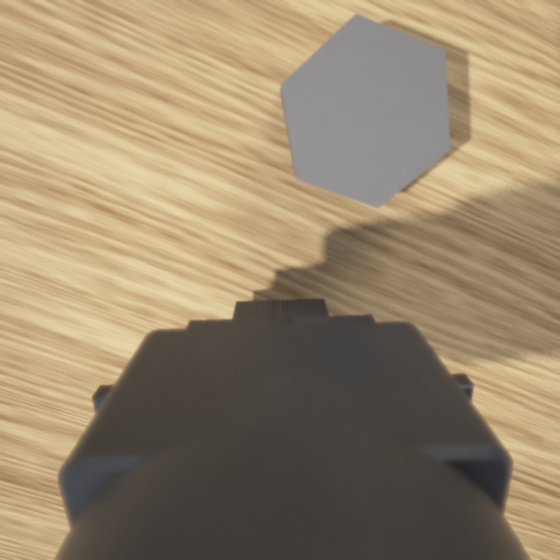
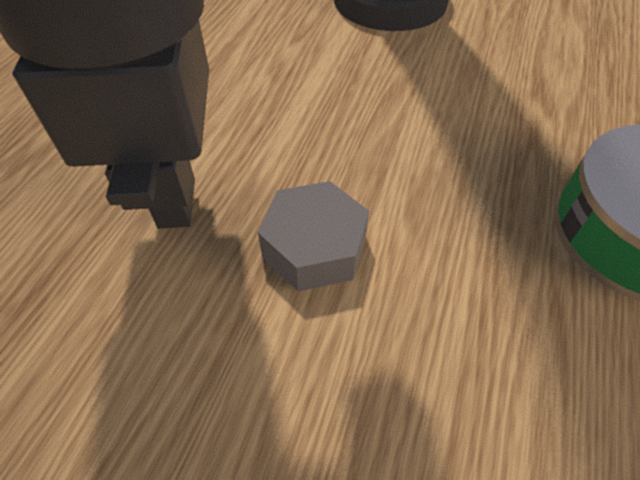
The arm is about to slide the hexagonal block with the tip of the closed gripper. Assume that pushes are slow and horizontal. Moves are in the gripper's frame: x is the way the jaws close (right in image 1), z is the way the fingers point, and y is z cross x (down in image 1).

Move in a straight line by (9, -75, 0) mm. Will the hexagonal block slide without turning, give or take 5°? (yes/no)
no
